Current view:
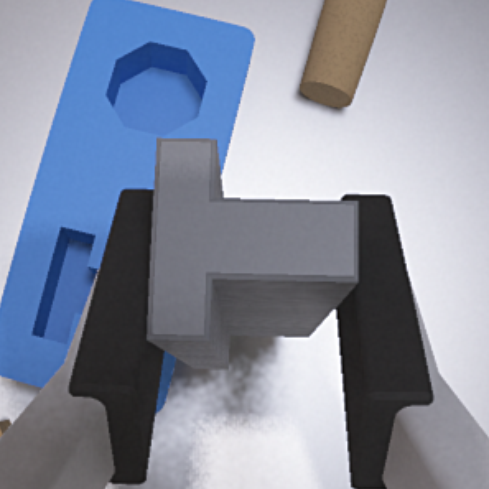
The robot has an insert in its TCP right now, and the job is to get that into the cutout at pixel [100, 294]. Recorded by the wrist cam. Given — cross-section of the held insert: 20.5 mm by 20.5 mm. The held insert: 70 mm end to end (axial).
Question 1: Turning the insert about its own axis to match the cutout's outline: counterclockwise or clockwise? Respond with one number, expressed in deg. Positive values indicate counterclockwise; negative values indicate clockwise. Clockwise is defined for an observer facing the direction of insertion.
-12
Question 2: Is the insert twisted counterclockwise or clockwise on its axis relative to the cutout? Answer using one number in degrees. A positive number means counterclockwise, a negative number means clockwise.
12
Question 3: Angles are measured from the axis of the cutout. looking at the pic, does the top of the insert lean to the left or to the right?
left
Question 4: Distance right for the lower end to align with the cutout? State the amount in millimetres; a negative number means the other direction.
-28.2
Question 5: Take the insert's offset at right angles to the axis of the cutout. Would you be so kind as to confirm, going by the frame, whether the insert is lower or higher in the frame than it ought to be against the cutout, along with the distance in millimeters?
Lower, 3.8 mm
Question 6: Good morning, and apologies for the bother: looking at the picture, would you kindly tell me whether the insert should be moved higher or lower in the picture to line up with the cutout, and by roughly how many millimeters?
Higher, by 3.8 mm
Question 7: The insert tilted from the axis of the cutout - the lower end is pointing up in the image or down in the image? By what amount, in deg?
down, 1°
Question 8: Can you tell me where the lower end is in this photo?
(253, 314)
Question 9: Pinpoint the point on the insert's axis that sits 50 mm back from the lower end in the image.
(254, 270)
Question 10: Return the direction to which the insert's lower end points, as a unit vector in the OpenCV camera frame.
[0.02, 0.22, 0.98]
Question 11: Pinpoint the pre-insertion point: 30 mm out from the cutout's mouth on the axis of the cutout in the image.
(82, 273)
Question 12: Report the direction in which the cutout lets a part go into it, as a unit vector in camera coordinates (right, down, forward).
[-0.06, 0.19, 0.98]
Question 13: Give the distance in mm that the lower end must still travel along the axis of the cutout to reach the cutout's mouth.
Unclear from nearly end-on: about 0 to 11 mm. A side view would settle it.
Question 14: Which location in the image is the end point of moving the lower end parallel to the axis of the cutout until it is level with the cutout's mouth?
(250, 316)
